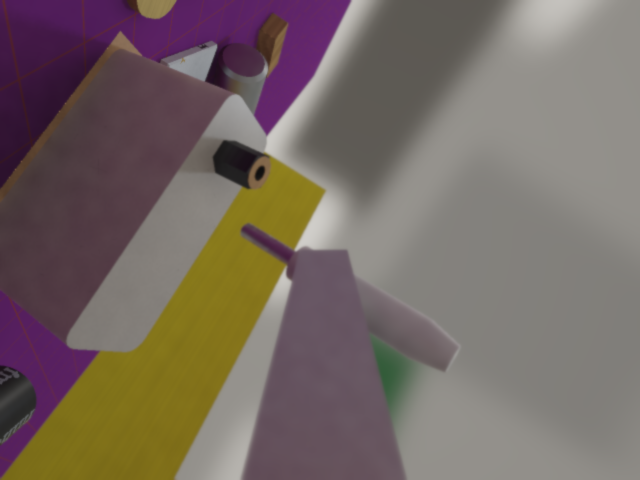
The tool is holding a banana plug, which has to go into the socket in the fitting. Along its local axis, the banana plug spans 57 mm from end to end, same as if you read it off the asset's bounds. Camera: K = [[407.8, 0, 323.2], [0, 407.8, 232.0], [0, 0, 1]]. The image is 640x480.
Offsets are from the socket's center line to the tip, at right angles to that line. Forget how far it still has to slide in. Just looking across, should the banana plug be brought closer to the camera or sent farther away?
farther away
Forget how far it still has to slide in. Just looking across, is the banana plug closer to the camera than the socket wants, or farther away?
closer
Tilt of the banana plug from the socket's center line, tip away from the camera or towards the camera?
Away
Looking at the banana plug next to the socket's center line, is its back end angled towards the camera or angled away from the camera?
Towards
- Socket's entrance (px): (259, 173)
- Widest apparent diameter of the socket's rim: 17 px
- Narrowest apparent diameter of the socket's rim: 9 px
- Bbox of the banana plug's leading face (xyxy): [240, 224, 248, 234]
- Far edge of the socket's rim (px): (263, 175)
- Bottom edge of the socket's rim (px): (256, 180)
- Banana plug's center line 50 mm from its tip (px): (421, 339)
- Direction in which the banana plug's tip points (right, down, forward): [-0.78, -0.44, 0.45]
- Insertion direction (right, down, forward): [-0.84, -0.43, 0.34]
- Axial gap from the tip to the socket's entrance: 5.2 mm
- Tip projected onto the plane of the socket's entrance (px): (228, 220)
